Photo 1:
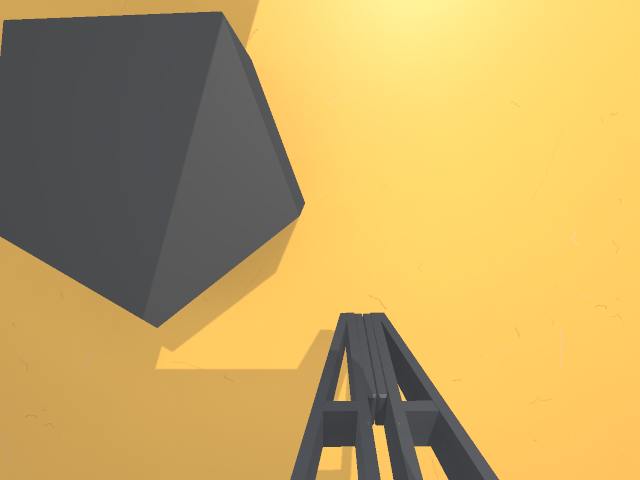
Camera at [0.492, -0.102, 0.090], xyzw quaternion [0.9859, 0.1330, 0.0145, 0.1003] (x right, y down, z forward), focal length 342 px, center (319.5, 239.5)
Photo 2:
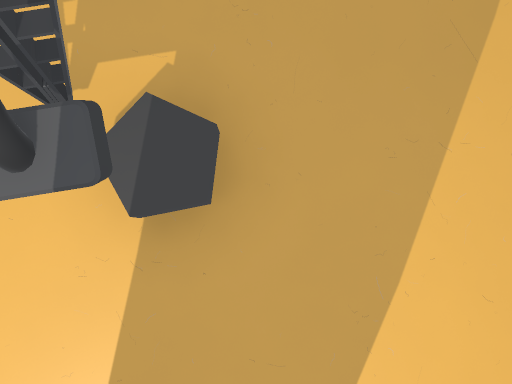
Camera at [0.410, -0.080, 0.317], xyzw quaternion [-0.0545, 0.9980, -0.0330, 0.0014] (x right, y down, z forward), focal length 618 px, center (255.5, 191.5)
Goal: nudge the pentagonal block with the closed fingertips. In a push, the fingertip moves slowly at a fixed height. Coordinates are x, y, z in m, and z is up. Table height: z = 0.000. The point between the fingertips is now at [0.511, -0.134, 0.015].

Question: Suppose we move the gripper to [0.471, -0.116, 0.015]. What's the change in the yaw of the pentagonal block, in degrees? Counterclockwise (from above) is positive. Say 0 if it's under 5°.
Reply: 0

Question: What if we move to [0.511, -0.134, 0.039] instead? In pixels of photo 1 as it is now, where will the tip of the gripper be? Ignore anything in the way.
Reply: [378, 390]
